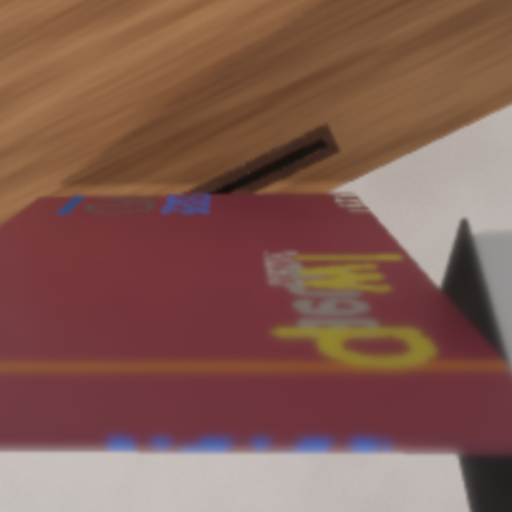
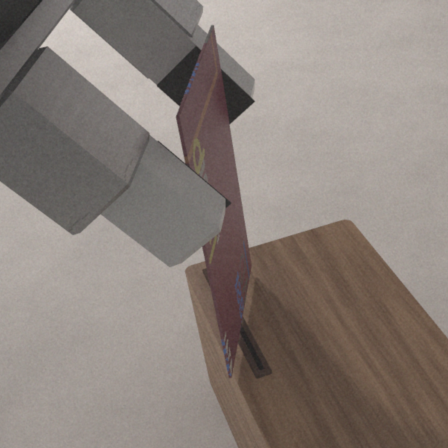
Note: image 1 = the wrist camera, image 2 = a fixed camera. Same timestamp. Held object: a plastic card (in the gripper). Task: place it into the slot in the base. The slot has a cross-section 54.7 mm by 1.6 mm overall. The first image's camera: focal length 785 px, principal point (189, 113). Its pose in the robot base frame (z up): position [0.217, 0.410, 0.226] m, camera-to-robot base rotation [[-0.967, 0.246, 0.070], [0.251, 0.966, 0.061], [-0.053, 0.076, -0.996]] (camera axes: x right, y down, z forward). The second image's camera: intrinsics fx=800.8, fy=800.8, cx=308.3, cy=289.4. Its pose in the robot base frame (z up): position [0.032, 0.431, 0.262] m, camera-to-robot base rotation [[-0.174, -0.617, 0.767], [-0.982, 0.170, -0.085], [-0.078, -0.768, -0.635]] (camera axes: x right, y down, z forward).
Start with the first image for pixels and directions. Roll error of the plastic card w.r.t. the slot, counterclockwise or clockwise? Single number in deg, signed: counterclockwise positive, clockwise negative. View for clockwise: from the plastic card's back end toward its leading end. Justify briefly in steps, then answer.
Across its leading end, its midline runs from (48, 198) to (345, 194)
Matched to the slot, that would run from (64, 260) to (330, 131)
So it's rolled about 25° clockwise
Final answer: -25
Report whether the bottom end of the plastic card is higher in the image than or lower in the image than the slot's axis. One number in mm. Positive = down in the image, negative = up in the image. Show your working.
Leading end at (195, 196), slot at (181, 211)
Gap along the axis ≈ 1.1 mm
Pushed straight in, it lands at (195, 195)
Its miss has a component of 16.3 px up in the image
Scale that way ≈ 5.7 px/mm
Offset = 16.3 / 5.7 = 2.9 mm
Final answer: -2.9
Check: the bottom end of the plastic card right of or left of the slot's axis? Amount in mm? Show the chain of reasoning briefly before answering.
Leading end at (195, 196), slot at (181, 211)
Gap along the axis ≈ 1.1 mm
Pushed straight in, it lands at (195, 195)
Its miss has a component of 14.0 px right
Scale that way ≈ 5.76 px/mm
Offset = 14.0 / 5.76 = 2.4 mm
Final answer: Right, 2.4 mm
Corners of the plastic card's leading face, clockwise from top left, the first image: (47, 196), (345, 192), (345, 197), (48, 201)
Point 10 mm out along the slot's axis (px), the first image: (177, 224)
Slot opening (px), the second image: (234, 315)
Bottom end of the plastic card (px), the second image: (241, 317)
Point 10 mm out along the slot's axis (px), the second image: (229, 292)
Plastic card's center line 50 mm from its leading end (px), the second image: (217, 186)
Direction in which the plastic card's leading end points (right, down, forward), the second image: [0.08, 0.77, 0.64]
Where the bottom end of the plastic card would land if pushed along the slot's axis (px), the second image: (241, 320)
